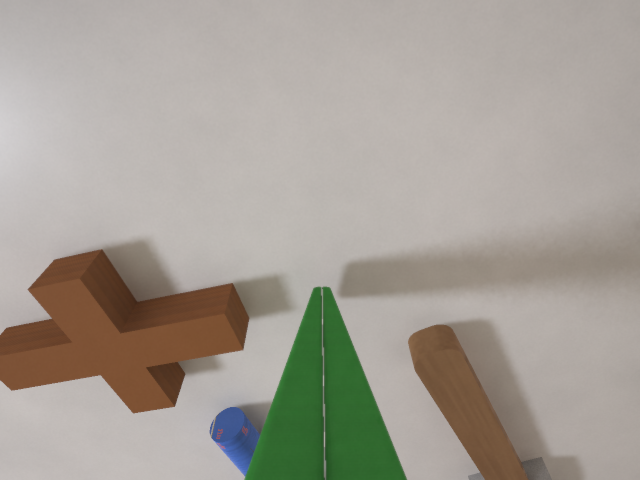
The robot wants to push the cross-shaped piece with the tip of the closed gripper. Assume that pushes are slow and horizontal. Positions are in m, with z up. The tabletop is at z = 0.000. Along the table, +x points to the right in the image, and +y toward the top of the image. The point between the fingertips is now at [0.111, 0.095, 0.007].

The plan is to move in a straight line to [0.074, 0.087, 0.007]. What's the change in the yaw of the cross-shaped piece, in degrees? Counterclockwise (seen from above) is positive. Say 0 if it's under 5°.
0

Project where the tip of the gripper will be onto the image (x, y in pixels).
[212, 316]

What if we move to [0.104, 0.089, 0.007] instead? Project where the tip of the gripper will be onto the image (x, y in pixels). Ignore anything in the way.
[300, 313]

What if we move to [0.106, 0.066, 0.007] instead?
[308, 358]
